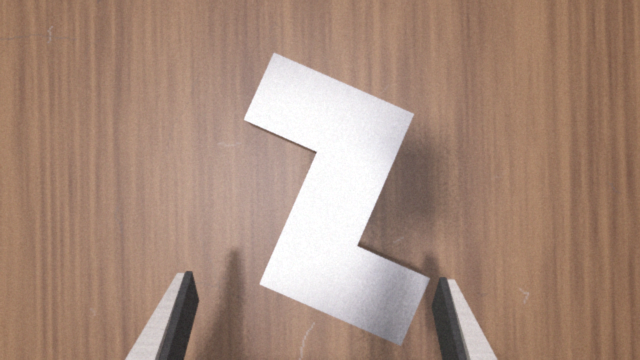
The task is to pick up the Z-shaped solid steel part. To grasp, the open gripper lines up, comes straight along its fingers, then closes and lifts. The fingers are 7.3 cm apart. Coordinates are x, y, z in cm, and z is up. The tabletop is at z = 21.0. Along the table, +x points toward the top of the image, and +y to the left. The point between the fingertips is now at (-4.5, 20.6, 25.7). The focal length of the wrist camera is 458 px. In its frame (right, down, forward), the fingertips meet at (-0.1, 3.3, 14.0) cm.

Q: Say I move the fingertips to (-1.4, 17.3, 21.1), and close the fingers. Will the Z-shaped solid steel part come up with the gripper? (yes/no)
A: no
